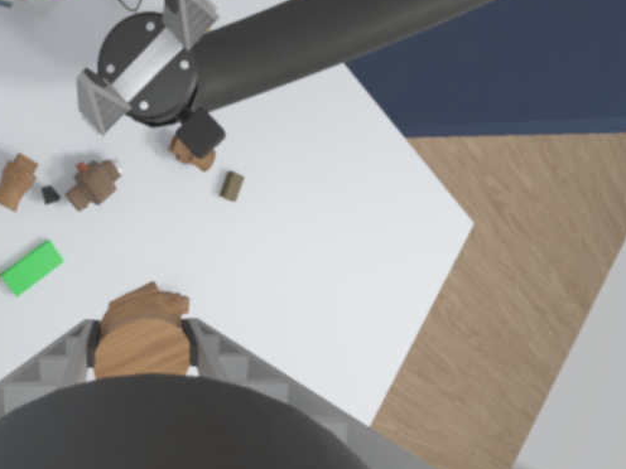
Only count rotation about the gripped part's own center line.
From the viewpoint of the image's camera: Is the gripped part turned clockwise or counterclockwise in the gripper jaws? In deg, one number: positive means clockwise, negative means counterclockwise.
-26
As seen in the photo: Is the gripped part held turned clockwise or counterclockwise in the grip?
counterclockwise
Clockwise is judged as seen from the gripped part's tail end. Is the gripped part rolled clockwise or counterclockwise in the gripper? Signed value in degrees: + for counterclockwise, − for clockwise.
26
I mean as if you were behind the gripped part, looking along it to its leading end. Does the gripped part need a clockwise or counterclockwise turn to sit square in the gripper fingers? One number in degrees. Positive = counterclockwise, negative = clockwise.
-26
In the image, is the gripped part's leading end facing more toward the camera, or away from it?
away
